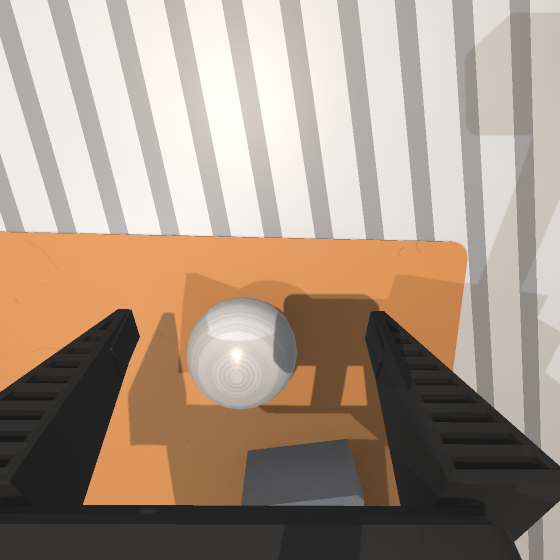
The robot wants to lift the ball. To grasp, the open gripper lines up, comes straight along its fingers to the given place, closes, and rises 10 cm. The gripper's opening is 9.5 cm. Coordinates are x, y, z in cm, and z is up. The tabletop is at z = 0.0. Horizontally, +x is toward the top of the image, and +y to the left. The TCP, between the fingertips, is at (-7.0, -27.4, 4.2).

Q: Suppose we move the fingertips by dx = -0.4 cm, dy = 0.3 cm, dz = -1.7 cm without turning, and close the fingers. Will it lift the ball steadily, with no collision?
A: Yes.

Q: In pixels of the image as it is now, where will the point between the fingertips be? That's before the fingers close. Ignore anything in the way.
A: (247, 320)

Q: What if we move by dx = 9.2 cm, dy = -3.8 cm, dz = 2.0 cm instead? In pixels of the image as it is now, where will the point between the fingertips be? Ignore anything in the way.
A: (368, 56)
